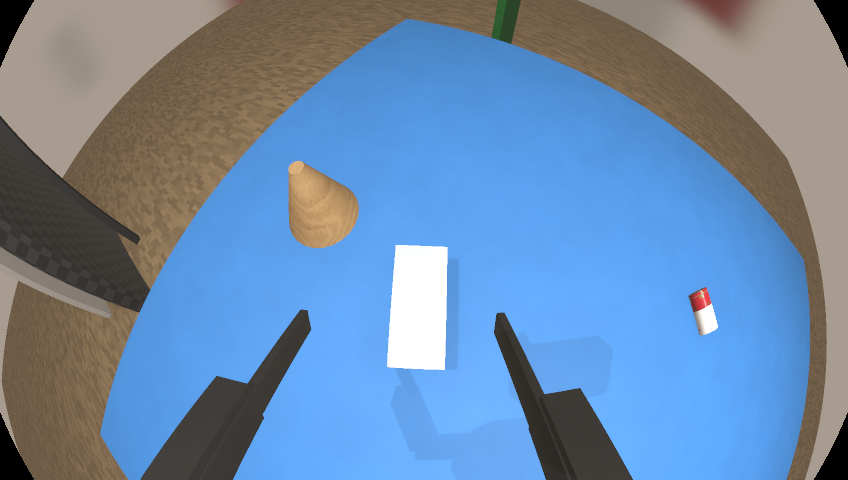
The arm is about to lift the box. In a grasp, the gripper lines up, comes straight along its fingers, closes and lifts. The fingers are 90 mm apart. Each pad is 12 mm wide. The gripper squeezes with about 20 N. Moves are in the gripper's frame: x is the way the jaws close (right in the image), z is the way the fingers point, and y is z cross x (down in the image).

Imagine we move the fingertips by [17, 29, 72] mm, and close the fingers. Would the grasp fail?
No
